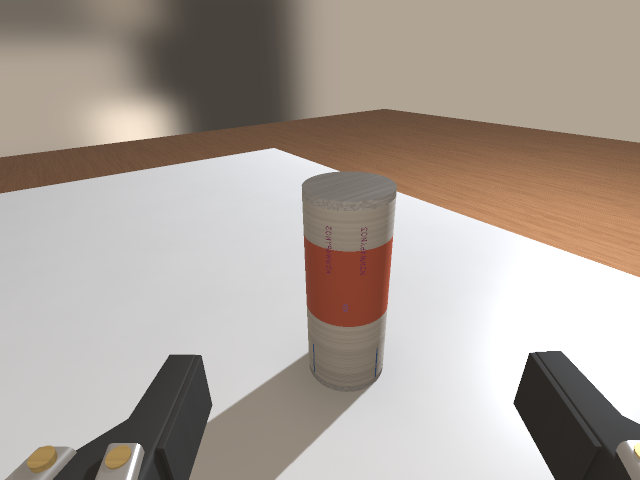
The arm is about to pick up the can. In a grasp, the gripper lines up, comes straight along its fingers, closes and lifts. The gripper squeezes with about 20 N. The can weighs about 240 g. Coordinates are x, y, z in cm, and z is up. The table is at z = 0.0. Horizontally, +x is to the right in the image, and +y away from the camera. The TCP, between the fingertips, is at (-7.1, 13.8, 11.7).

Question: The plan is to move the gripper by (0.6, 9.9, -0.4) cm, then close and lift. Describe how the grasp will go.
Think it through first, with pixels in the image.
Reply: Open fingertips: (271, 237) and (438, 235)
Their height above the table: 11.3 cm
Way in: clear.
The fingers overlap it by 0.3 cm from their tips.
They meet a corner or a slope.
That's too steep for friction to hold.
Answer: It slips out as the fingers close.
